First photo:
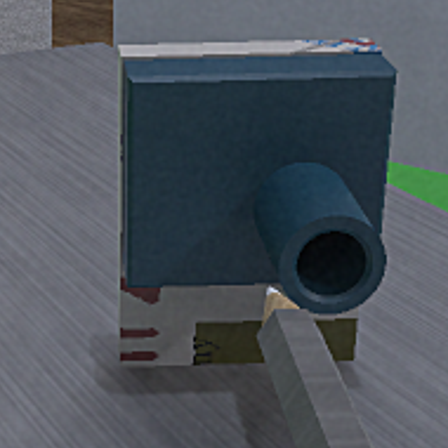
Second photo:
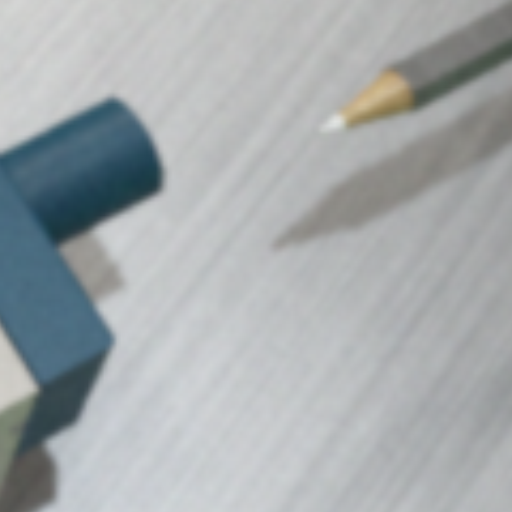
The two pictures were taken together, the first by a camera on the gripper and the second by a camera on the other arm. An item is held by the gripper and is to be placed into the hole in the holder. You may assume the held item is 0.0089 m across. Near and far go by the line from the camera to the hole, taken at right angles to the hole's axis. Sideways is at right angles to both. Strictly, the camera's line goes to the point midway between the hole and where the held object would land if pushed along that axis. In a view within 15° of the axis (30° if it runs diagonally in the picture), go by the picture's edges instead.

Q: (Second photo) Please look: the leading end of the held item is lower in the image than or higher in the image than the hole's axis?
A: lower
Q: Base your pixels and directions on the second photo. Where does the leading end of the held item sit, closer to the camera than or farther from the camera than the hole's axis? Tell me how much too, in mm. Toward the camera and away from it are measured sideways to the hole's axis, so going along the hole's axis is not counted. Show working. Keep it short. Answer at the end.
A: The second photo: leading end at (320, 133), hole at (133, 145)
The first photo: leading end at (270, 289), hole at (332, 266)
Let g be the gap along the axis, d the offset away from the second photo's camera, and s the offset downward in the second photo
s ≈ 12.3 mm
In the second photo it looks 27.1 mm out along the axis: 0.94 g - 0.35 d + 0.01 s = 27.1
In the first photo it looks -1.2 mm out along the axis: 0.43 g + 0.88 d - 0.21 s = -1.2
Solving: g = 24.8 mm, d = -10.5 mm
=> closer, 10.5 mm
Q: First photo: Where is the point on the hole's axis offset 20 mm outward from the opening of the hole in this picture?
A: (359, 316)
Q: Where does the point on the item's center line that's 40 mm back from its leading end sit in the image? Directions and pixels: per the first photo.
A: (325, 423)
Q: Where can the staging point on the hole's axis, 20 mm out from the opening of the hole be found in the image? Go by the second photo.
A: (234, 92)
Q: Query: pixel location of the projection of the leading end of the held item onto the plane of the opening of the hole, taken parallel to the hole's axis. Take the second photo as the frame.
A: (191, 202)
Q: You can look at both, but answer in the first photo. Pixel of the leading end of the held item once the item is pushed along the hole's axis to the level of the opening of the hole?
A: (245, 229)
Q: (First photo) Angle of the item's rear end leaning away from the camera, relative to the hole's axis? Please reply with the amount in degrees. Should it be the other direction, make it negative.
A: 0
